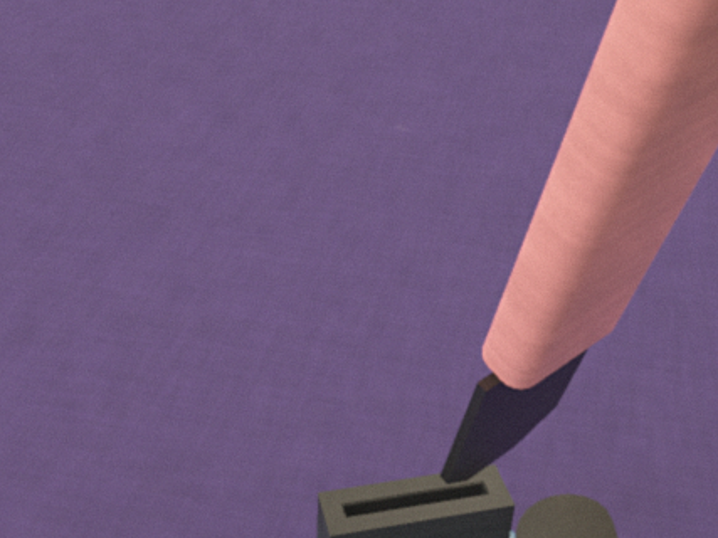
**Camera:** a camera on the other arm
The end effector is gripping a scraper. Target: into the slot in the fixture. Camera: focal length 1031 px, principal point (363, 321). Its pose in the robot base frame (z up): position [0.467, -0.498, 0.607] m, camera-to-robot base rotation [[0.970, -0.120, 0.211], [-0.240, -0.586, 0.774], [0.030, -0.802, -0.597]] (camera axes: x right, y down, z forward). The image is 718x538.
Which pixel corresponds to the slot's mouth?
(416, 498)

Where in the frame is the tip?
(489, 461)

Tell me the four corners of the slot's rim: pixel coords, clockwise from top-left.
(343, 504), (482, 482), (487, 493), (346, 516)

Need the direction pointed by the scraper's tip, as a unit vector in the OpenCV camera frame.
[-0.11, 0.55, 0.83]

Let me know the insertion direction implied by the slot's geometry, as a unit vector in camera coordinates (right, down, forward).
[-0.03, 0.80, 0.60]

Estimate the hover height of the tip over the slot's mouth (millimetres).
8.9 mm

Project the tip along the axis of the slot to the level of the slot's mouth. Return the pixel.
(484, 498)

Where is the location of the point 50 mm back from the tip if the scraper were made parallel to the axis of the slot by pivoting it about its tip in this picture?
(526, 206)

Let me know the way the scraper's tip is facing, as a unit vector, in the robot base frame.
[0.00, 0.35, -0.94]

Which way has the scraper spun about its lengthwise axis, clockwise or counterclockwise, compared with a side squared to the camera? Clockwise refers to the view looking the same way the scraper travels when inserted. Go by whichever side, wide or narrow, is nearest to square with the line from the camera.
clockwise

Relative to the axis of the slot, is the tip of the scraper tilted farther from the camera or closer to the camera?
farther

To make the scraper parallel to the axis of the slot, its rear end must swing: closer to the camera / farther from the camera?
farther

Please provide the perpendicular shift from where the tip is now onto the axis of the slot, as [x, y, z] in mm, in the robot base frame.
[-11.8, 2.4, 0.0]

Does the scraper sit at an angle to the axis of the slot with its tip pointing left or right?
left

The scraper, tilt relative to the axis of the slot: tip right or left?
left

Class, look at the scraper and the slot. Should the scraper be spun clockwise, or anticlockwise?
clockwise

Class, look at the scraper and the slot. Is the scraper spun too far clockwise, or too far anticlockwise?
anticlockwise

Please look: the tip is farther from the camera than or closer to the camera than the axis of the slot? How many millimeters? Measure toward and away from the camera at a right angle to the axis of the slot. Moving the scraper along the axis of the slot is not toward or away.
farther, 2.3 mm

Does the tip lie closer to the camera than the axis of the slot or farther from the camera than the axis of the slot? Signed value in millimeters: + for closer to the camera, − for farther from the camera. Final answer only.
-2.3

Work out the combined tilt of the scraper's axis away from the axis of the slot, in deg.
20.3°
